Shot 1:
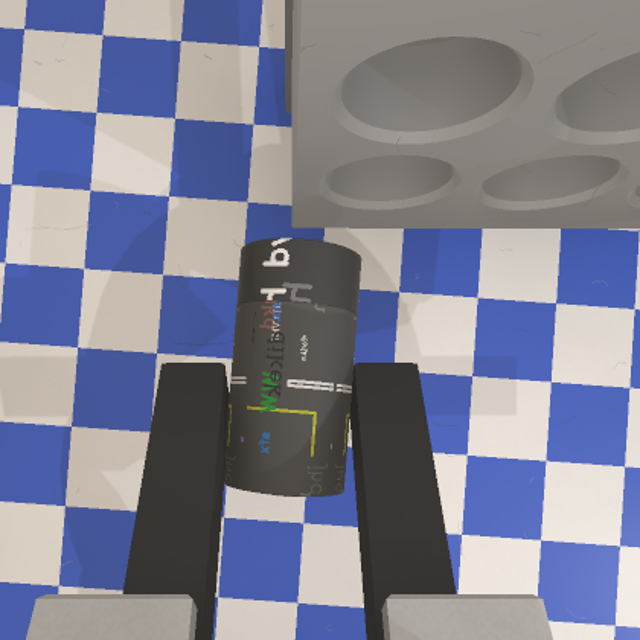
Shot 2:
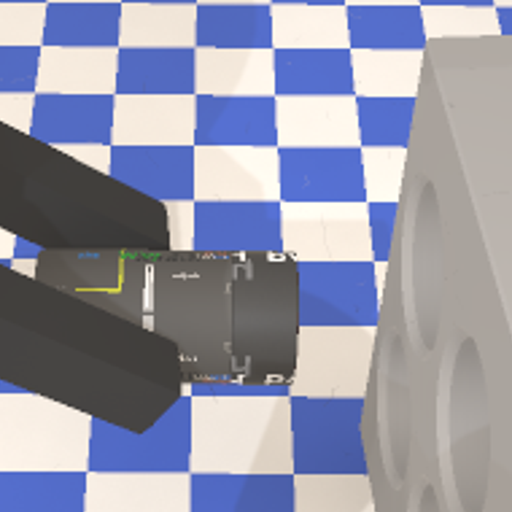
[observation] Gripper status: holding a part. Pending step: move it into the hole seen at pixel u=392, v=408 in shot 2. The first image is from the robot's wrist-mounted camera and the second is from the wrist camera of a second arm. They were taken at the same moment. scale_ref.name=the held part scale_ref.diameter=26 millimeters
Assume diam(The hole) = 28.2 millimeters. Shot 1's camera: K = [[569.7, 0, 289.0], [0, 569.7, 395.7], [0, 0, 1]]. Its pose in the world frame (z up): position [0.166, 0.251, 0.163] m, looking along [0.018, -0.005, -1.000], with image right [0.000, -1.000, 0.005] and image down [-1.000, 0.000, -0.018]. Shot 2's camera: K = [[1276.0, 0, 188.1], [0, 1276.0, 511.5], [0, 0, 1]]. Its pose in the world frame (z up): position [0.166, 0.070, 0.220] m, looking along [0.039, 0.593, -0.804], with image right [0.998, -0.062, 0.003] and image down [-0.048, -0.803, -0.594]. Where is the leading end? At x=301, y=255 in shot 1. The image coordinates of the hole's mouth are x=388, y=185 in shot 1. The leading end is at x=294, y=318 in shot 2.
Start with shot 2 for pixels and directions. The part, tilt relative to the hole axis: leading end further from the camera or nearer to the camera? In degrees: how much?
nearer, 3 degrees

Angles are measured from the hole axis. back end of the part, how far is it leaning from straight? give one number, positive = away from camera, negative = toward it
+3°

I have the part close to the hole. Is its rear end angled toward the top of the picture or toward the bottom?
Top

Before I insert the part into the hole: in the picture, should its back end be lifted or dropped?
Dropped

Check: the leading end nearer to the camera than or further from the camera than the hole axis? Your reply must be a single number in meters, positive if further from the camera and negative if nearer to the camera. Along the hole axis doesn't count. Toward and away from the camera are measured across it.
0.010

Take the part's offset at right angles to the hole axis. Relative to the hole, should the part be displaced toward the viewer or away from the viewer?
Toward the viewer
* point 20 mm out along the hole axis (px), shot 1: x=388, y=274
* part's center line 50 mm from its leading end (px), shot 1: x=283, y=487
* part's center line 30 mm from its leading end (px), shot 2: x=142, y=317
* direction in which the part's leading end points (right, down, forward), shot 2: [1.00, 0.01, -0.01]
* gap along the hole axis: 0.017 m
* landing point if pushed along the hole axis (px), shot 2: x=380, y=315
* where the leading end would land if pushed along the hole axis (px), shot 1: x=301, y=176
